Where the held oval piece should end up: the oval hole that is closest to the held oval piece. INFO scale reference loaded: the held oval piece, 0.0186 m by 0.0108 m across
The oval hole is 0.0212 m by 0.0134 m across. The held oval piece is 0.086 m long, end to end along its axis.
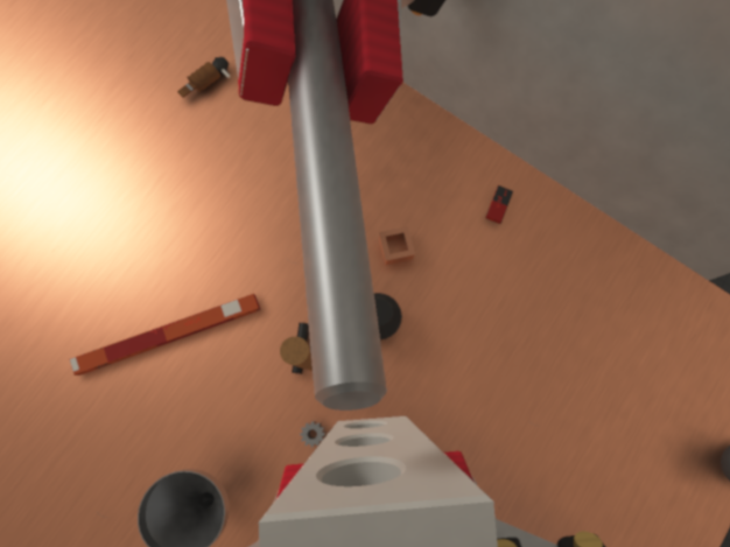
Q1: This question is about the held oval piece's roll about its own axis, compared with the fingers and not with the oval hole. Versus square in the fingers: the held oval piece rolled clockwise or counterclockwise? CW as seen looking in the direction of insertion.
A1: clockwise
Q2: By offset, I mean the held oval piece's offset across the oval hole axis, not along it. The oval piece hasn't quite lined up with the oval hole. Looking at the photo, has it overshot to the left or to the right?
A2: It has overshot to the left.
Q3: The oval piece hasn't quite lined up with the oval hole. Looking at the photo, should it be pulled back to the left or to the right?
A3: It should be pulled back to the right.
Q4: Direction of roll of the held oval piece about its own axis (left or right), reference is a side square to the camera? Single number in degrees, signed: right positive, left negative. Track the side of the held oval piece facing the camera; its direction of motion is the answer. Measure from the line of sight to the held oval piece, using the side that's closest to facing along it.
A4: -5
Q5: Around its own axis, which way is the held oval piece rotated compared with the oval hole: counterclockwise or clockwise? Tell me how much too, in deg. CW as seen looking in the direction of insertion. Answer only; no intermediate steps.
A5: clockwise, 3 deg
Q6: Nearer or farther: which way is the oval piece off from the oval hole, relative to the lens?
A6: Nearer
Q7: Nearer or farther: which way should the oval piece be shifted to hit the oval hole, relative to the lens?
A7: Farther
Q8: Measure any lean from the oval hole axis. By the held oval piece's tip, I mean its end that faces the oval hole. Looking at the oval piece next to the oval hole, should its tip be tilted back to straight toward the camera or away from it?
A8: Its tip should be tilted back away from the camera.
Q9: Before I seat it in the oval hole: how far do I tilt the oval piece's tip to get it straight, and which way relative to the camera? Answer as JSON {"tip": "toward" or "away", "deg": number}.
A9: {"tip": "away", "deg": 12}
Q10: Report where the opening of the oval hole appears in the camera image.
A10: [361, 469]
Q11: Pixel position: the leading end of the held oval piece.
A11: [352, 402]
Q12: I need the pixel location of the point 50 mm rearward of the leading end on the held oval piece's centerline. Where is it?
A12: [323, 137]
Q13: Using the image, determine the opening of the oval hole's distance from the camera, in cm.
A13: 7.4 cm
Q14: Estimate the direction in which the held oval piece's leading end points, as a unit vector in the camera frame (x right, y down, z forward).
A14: [0.14, 0.95, -0.29]
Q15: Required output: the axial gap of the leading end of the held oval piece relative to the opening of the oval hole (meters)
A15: 0.0118 m
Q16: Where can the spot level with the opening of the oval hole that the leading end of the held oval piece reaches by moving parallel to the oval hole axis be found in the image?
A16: [357, 481]
